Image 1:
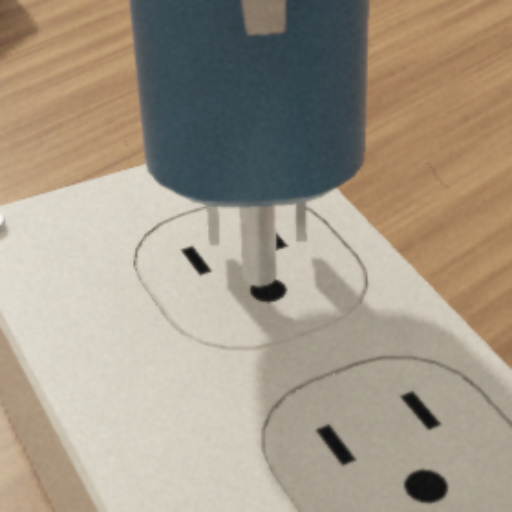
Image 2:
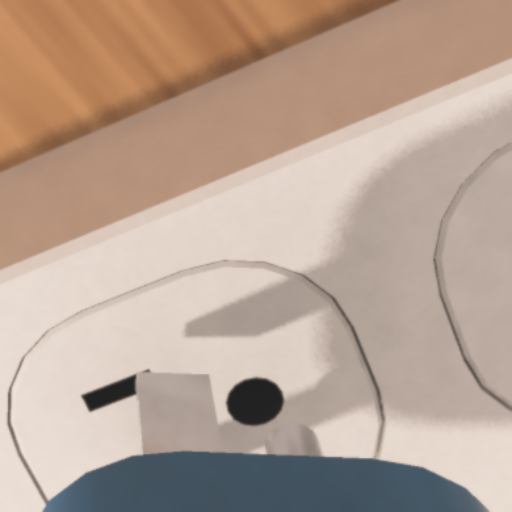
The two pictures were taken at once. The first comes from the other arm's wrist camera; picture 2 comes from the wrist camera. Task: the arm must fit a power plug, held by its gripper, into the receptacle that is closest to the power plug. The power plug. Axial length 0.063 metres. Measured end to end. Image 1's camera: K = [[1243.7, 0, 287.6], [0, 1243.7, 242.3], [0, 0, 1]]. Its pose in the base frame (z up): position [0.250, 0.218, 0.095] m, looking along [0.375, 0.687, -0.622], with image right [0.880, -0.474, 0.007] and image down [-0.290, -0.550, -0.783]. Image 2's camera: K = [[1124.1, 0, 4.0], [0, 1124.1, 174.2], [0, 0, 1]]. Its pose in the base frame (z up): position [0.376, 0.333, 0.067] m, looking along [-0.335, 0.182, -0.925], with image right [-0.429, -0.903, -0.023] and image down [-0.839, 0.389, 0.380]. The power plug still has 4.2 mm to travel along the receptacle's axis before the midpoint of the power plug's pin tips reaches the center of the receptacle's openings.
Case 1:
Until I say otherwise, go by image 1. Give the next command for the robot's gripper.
Swing the power plug's back end 2° closer to the camera, pivoting on its tip. Turn it 25° counterclockwise, as seen from its back end. Shift the power plug 1.3 mm left and 1.9 mm farther from the camera. Then push it straight in.
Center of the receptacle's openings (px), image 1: [249, 267]
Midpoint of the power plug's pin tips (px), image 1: [258, 253]
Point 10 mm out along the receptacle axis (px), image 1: [249, 213]
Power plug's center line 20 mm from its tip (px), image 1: [254, 134]
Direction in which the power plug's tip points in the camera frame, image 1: [0.02, 0.81, 0.59]
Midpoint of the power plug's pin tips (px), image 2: [225, 439]
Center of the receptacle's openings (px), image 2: [196, 423]
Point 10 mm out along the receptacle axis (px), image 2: [211, 492]
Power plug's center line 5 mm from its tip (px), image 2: [231, 475]
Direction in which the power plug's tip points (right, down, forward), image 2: [0.06, -0.40, 0.92]
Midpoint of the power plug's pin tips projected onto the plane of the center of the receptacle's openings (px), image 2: [217, 412]
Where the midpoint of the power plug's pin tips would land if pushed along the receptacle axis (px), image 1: [258, 275]
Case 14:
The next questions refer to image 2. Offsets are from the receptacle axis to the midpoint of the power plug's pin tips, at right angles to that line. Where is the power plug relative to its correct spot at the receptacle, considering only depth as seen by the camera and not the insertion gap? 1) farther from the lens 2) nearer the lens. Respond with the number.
2
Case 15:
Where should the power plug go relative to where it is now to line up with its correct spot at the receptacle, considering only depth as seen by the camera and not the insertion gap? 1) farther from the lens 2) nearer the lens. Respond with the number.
1
